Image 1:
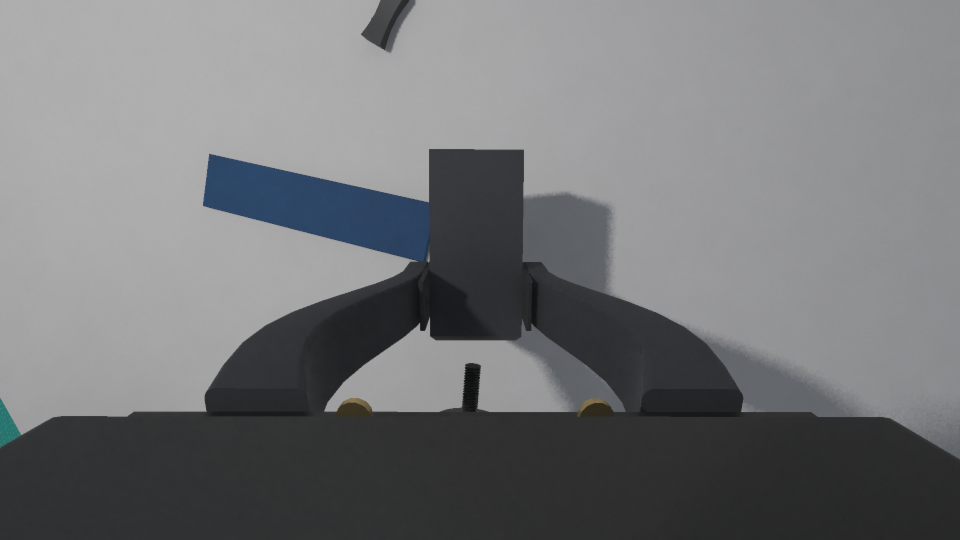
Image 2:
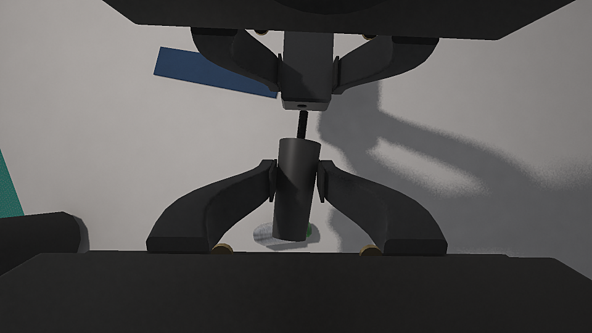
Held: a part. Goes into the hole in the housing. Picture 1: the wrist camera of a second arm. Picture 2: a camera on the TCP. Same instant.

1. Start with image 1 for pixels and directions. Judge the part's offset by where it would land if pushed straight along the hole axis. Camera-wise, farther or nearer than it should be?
Nearer

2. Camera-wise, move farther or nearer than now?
Farther

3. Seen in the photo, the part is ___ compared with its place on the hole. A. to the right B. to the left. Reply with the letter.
A

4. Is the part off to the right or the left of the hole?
It's off to the right.

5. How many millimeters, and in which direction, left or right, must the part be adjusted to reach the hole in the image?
1.3 mm, left

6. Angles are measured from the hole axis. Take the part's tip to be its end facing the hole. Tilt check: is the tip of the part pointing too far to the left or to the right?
right

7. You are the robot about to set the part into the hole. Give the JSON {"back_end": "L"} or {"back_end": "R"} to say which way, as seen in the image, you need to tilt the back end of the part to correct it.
{"back_end": "R"}

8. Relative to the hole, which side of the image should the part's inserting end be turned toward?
Left
